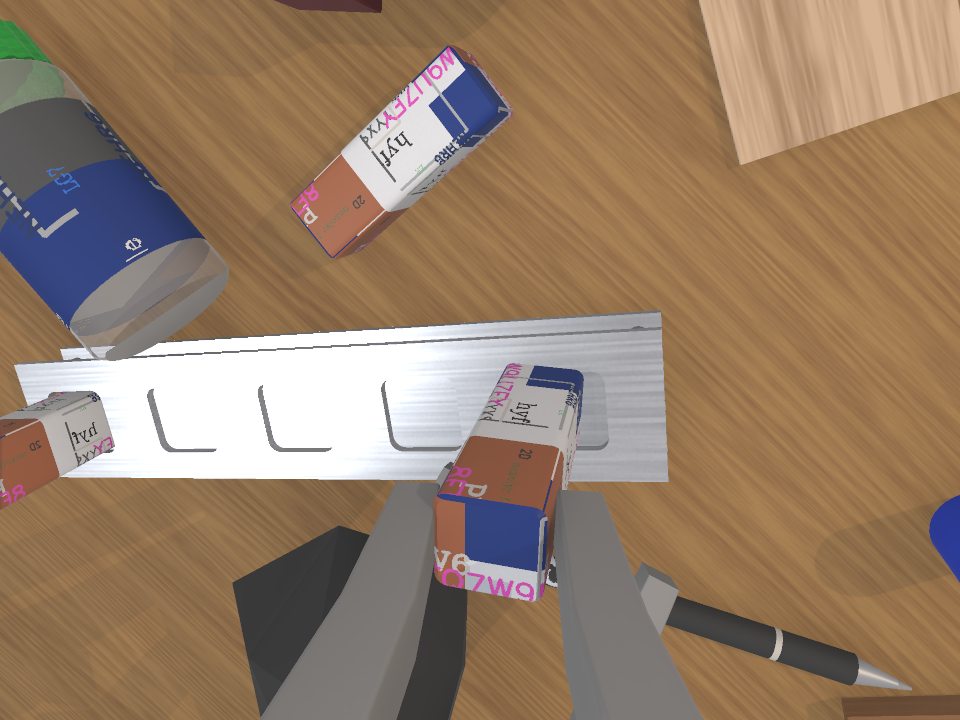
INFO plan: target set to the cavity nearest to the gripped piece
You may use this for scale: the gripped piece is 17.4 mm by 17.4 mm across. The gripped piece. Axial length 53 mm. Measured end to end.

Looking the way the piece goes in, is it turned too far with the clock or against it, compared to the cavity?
With it
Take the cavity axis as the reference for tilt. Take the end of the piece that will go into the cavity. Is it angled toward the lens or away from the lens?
Toward the lens
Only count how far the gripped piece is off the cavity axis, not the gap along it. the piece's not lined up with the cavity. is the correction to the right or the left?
to the right
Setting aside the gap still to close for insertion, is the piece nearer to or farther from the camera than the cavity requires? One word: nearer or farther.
nearer
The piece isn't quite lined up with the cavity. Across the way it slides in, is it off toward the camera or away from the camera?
toward
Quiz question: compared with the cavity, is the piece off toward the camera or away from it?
Toward it
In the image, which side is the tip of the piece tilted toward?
Left
